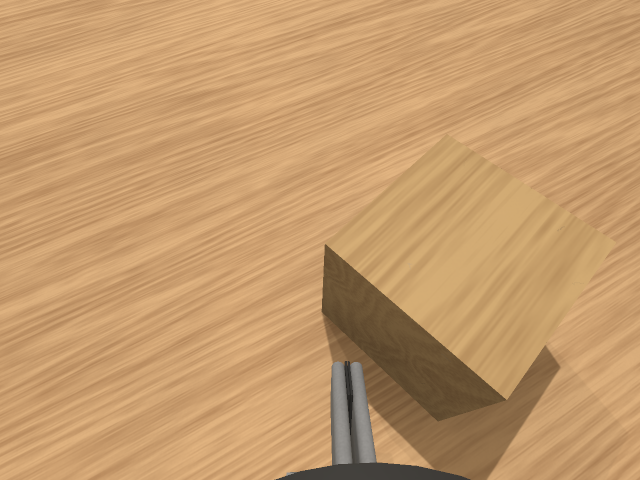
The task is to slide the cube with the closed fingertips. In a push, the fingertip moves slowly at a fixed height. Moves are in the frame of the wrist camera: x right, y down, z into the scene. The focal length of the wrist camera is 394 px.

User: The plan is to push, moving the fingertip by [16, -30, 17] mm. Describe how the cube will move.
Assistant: It slides, and turns clockwise by about 20° (seen from above).

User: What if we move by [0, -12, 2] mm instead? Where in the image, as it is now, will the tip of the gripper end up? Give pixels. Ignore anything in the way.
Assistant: [345, 346]

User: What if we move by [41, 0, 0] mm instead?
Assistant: [467, 384]
